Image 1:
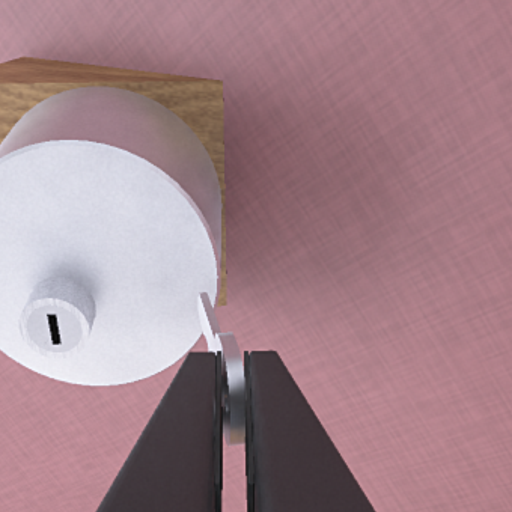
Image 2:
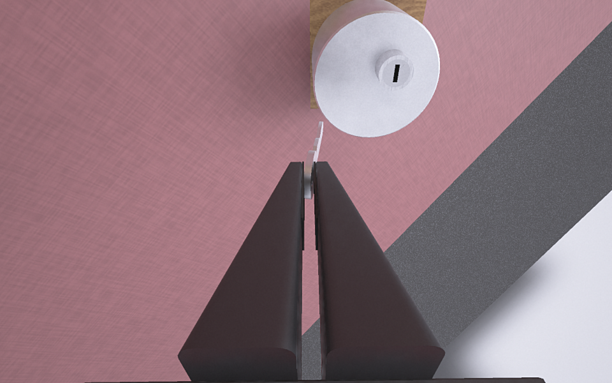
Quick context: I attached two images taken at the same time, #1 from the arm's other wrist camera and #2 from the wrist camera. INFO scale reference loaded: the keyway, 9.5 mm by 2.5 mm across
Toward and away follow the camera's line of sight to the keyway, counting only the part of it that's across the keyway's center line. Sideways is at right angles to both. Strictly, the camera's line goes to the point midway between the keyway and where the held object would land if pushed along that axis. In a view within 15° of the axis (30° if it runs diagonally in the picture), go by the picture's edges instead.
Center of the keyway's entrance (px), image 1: (54, 329)
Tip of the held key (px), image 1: (202, 305)
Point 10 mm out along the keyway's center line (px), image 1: (47, 349)
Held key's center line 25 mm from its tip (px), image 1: (217, 352)
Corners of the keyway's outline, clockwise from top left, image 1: (46, 314), (56, 313), (61, 344), (52, 344)
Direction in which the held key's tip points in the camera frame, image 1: [-0.16, -0.51, 0.85]
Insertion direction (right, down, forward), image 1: [-0.01, -0.61, 0.79]
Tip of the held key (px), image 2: (321, 123)
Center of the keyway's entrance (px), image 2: (396, 73)
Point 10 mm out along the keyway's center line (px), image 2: (400, 79)
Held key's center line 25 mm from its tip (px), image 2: (315, 152)
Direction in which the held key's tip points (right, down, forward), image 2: [0.15, -0.70, 0.70]
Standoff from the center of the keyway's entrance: 21 mm
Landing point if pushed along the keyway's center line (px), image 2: (320, 107)
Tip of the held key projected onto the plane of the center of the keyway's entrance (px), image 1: (204, 264)

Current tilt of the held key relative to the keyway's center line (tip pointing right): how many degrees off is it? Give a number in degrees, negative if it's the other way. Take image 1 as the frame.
-7

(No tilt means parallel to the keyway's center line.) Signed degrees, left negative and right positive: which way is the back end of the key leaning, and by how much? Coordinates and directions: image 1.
+7°

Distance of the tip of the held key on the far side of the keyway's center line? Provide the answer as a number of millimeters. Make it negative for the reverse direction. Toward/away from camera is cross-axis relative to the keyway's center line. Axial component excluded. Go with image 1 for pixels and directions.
-29

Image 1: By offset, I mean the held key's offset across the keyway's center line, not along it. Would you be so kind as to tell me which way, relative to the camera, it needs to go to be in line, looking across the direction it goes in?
Away from the camera

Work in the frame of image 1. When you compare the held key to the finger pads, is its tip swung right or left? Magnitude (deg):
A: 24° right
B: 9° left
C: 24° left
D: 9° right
B

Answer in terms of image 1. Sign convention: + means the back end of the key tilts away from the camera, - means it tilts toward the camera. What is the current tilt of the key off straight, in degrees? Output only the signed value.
-9

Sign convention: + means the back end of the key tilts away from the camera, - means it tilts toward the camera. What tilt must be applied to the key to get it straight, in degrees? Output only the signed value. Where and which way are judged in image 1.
+9

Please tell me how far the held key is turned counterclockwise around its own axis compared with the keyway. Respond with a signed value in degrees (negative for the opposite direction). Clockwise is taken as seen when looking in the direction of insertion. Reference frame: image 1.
0

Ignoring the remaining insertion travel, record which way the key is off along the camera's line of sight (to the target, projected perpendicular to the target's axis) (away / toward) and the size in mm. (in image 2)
Away, 1 mm
